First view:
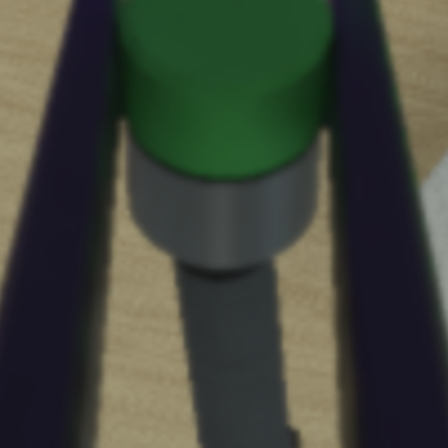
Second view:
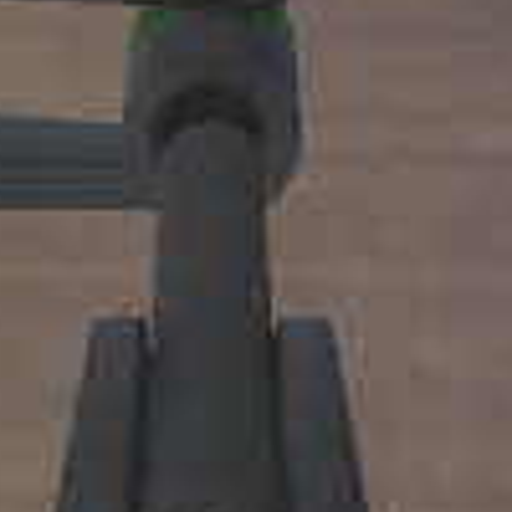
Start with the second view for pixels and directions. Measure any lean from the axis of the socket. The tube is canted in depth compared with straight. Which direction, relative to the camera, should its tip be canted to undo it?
Toward the camera
